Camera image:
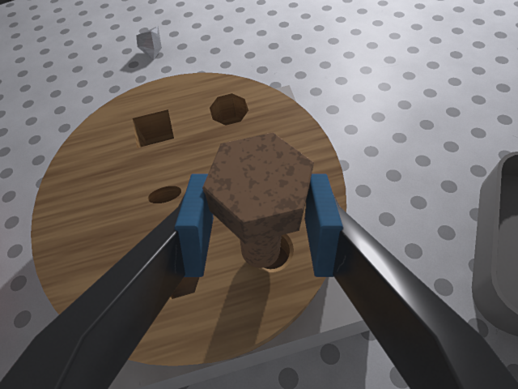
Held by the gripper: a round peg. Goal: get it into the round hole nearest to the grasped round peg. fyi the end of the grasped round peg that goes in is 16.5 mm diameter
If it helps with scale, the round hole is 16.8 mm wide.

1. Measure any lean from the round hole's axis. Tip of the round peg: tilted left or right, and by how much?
Left by 3°
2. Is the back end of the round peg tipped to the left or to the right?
right
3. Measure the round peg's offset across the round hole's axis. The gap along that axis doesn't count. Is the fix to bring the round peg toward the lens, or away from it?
Away from the lens, 1.3 mm.
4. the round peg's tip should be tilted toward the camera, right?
no
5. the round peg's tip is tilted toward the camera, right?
yes
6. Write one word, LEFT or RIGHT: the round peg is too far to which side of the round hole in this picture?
LEFT
